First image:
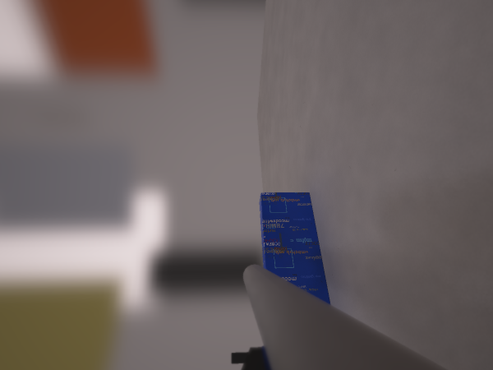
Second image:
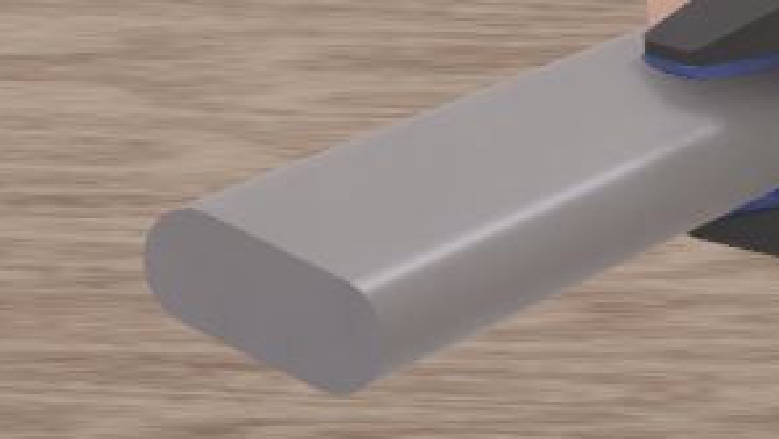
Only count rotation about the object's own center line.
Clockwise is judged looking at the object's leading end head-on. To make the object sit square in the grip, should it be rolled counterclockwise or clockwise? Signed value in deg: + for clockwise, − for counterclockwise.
-17

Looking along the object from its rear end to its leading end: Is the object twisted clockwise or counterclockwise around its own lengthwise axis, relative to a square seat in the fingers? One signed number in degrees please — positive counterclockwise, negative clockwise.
+17

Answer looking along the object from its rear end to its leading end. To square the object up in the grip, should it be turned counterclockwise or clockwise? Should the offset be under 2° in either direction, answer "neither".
Clockwise

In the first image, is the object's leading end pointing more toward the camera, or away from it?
Away
